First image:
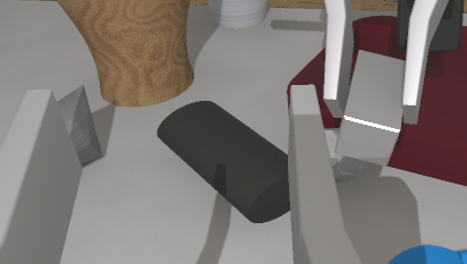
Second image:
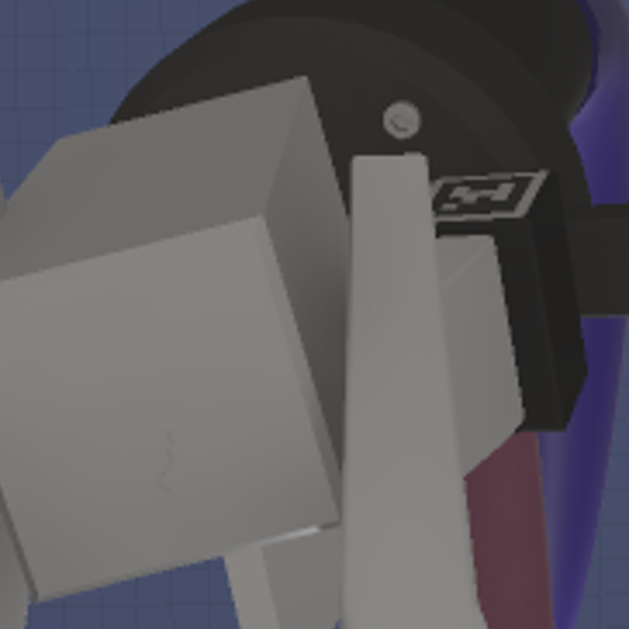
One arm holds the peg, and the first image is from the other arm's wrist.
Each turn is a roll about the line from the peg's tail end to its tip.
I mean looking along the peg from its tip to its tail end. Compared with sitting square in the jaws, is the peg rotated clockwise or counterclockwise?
Clockwise
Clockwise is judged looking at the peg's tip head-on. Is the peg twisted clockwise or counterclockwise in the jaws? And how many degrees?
Clockwise, 14 degrees
